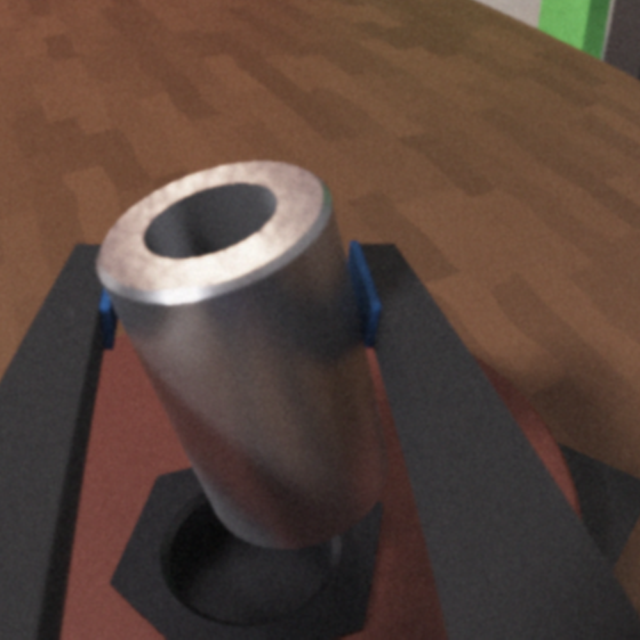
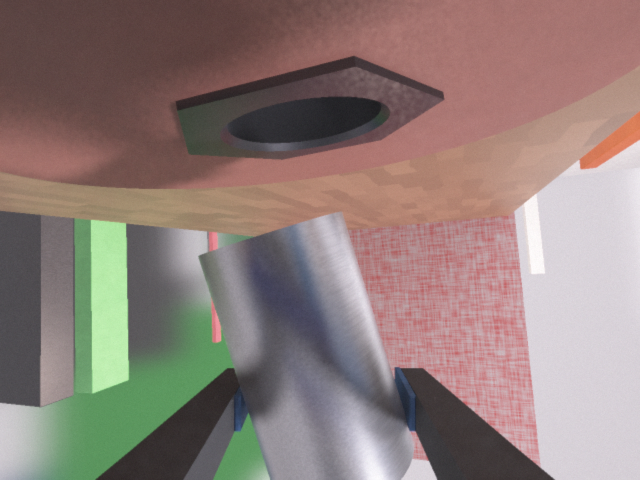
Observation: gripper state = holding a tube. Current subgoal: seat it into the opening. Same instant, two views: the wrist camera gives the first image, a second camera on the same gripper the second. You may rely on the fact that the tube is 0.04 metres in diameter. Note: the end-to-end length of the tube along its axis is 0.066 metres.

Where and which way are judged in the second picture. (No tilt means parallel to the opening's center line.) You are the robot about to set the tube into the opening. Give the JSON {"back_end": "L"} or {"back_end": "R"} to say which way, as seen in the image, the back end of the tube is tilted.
{"back_end": "R"}
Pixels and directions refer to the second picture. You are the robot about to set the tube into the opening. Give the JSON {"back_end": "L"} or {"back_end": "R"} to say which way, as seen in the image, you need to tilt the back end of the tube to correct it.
{"back_end": "L"}
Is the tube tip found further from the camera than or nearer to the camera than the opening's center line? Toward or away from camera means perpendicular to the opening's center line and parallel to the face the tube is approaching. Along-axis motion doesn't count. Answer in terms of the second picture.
further
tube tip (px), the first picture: (298, 472)
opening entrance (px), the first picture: (249, 547)
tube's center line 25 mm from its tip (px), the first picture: (271, 396)
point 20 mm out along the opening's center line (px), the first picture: (240, 501)
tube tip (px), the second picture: (271, 233)
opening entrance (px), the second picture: (306, 129)
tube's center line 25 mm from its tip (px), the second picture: (299, 320)
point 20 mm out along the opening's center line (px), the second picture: (317, 203)
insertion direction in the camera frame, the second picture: [-0.15, -0.99, -0.01]
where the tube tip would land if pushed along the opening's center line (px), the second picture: (257, 138)
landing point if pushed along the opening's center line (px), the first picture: (303, 535)
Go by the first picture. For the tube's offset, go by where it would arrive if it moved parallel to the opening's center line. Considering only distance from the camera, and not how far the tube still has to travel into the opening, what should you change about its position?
Move it closer to the camera
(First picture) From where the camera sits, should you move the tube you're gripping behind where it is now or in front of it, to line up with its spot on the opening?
In front
